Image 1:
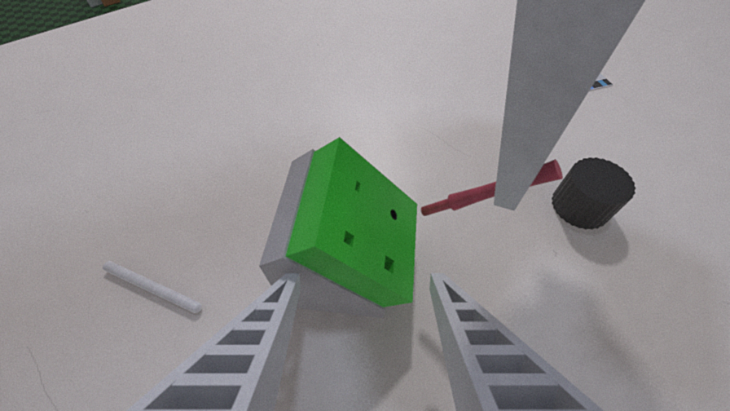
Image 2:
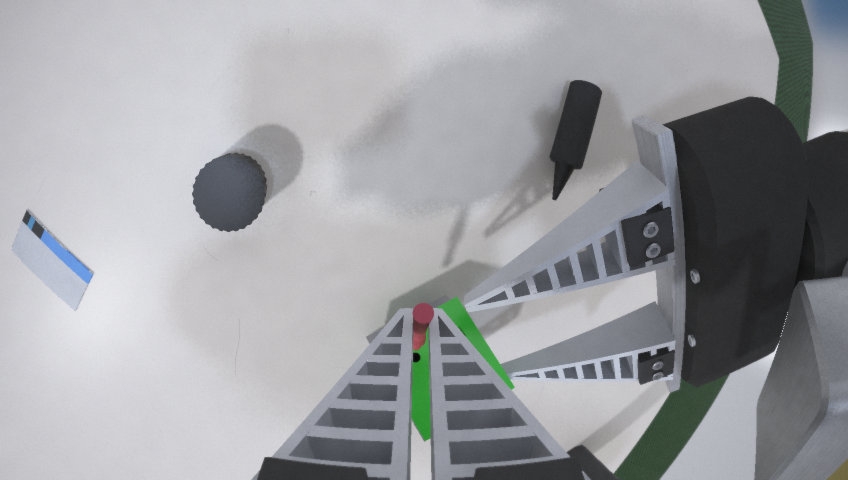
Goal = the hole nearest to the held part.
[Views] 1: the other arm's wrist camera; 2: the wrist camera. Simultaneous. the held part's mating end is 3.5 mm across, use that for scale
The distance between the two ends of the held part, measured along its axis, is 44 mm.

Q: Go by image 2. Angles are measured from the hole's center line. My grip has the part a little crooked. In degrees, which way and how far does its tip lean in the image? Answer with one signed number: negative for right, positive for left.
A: 3.2°
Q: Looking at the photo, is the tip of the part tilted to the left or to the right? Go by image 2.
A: To the left.
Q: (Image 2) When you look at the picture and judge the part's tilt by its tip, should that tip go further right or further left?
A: The tip should go further right.
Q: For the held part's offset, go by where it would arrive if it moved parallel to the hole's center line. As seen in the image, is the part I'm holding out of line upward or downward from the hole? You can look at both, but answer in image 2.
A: upward
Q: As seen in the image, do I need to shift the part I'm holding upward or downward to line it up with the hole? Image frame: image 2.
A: downward
